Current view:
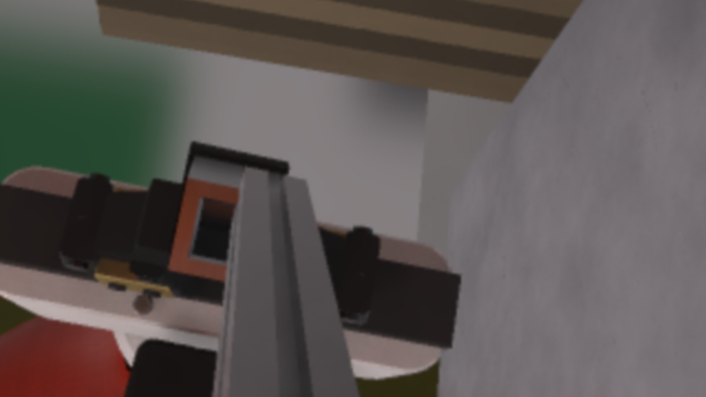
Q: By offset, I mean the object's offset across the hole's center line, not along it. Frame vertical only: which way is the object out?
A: Toward the top
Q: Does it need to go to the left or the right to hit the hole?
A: left
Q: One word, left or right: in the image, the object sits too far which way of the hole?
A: right
